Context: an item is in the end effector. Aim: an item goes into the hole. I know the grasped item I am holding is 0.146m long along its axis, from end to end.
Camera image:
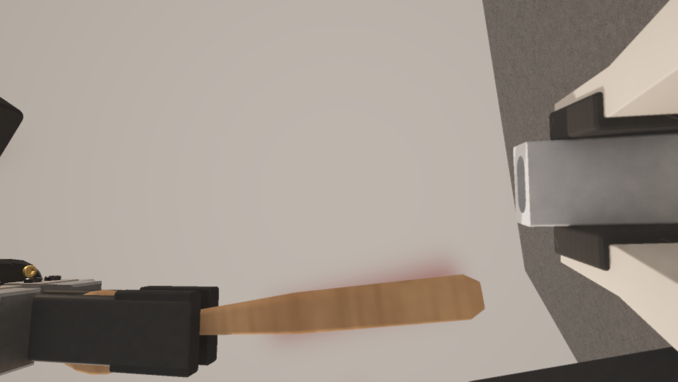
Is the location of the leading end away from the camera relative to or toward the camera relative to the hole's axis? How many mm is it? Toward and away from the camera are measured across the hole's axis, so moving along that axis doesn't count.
16.0 mm away
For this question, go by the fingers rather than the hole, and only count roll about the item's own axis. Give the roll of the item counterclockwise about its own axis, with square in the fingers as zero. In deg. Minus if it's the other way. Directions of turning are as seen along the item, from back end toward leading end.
0
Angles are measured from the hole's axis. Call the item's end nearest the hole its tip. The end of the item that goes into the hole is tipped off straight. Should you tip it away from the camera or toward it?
away
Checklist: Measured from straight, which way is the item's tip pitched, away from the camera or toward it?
The tip is pitched 2° toward the camera.
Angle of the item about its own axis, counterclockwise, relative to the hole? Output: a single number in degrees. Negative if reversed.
+8
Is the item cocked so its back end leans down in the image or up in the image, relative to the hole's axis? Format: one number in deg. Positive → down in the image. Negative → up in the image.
+7
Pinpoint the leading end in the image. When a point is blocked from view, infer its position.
(482, 295)
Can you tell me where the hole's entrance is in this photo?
(521, 184)
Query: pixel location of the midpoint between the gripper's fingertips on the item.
(204, 328)
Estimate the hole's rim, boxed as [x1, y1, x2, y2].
[516, 155, 525, 213]
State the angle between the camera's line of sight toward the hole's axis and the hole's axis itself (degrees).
76
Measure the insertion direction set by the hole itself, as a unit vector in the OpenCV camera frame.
[0.98, -0.04, -0.20]
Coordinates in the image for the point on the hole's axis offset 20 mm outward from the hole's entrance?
(432, 187)
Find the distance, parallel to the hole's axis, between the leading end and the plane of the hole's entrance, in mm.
7.8 mm
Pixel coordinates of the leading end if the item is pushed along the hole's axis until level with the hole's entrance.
(513, 295)
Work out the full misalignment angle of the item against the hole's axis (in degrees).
7
